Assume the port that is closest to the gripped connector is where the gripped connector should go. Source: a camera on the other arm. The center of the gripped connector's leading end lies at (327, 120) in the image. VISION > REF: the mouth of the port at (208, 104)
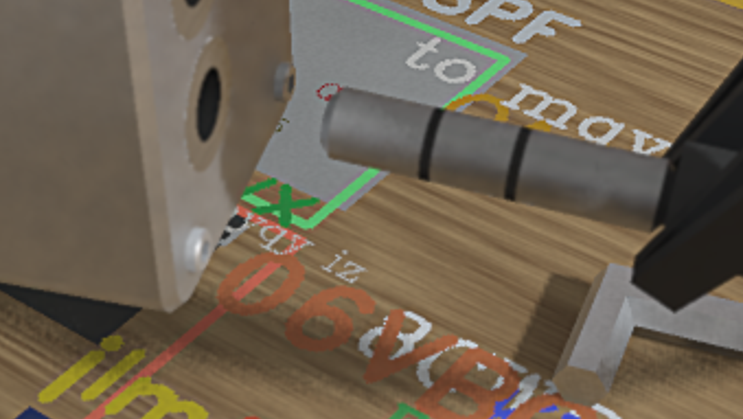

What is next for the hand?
Swing the gripped connector's tail end 4° toward the top of the picture, pivoting on its leading end. Then guide it straight in.

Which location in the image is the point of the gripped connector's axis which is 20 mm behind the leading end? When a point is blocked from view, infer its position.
(553, 172)

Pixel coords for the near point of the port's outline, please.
(196, 102)

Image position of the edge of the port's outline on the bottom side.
(203, 142)

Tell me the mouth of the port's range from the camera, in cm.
15.1 cm

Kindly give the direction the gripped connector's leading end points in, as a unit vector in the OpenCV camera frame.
[-0.95, -0.24, 0.18]

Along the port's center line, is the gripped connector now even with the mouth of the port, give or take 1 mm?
no

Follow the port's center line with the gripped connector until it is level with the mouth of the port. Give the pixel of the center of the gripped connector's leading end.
(208, 102)

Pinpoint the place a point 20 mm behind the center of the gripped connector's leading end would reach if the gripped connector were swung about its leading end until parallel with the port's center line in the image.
(556, 154)

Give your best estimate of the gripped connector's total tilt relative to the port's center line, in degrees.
5
